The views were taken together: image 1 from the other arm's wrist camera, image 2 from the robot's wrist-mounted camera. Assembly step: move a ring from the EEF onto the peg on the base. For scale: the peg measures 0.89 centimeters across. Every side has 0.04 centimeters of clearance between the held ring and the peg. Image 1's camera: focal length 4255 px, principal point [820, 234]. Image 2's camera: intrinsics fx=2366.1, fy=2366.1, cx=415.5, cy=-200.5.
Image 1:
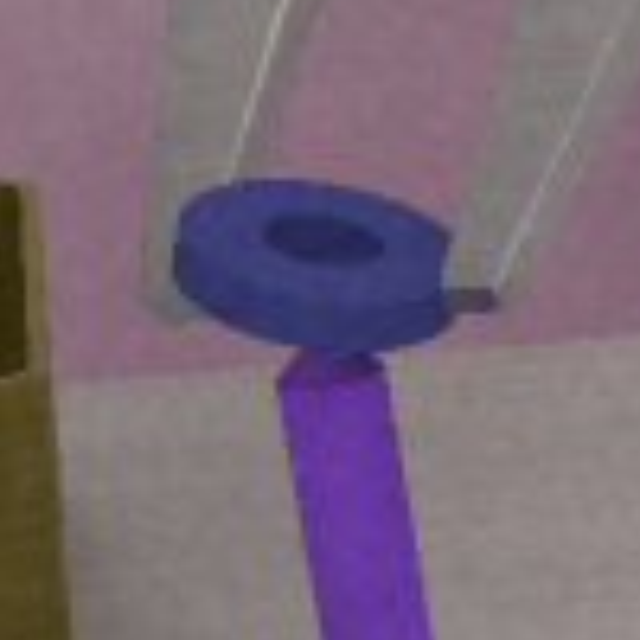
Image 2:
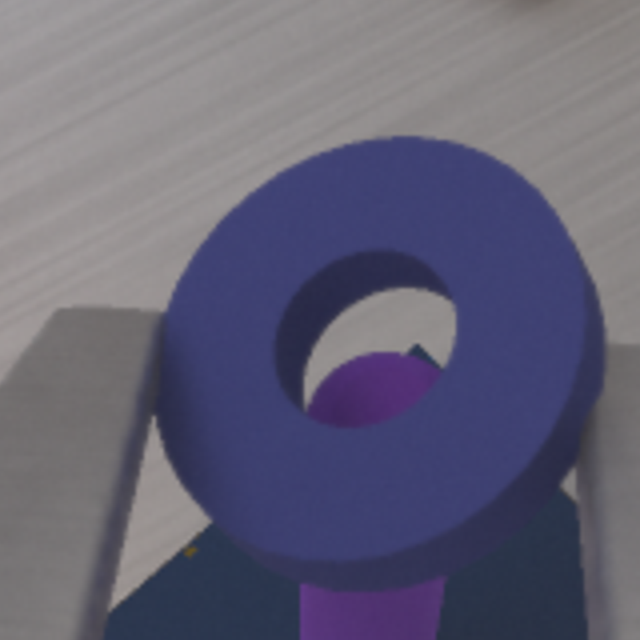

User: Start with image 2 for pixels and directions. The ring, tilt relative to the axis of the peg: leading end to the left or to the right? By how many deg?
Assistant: Right, 21°
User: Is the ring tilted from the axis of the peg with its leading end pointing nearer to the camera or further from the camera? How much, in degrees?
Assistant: Nearer, 1°
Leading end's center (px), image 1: [314, 289]
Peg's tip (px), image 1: [326, 354]
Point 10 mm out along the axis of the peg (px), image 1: [305, 234]
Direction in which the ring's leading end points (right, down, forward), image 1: [-0.20, 0.90, 0.38]
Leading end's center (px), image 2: [391, 374]
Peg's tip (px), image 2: [387, 417]
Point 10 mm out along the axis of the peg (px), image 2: [395, 339]
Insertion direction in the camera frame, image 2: [-0.05, 0.60, 0.80]
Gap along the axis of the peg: 5.5 mm
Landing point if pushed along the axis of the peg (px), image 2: [388, 415]
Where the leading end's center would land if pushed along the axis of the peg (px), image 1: [326, 354]
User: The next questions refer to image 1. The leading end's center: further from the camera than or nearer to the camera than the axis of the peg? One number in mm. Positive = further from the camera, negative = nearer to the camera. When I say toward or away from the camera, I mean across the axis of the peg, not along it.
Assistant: -0.1
